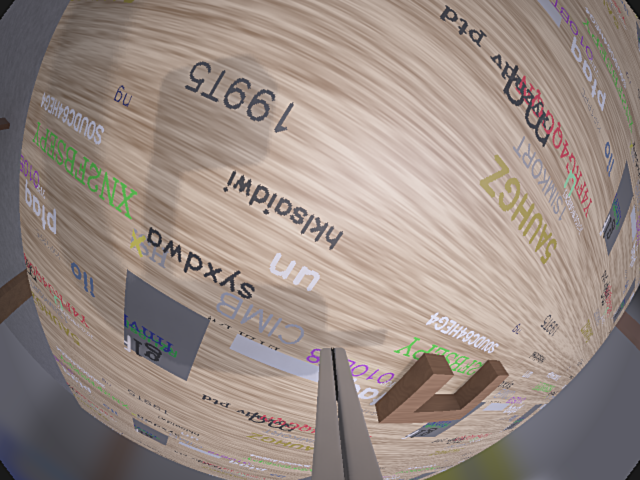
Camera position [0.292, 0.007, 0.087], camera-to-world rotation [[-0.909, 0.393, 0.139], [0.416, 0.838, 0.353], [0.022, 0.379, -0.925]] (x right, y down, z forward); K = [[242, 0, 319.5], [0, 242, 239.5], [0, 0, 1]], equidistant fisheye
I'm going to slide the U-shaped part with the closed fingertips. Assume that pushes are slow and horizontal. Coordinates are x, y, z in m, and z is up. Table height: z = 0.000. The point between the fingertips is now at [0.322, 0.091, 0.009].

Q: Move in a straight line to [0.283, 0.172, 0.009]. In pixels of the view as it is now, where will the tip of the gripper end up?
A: [429, 394]

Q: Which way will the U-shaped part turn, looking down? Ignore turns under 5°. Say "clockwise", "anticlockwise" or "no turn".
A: no turn

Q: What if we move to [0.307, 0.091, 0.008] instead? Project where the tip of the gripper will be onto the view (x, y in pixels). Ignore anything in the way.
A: [362, 338]
